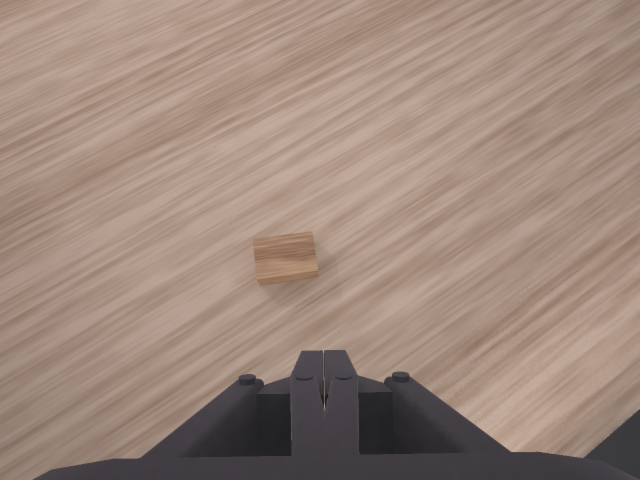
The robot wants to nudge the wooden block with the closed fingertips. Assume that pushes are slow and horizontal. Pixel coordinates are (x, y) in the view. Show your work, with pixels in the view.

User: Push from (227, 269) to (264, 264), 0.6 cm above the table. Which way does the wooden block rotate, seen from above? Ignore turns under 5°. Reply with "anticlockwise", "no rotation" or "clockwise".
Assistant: Center of mass: (286, 258)
Looking along the push, its line passes 0.1 cm right of the center of mass.
That leaves almost no lever to turn it.
Answer: no rotation
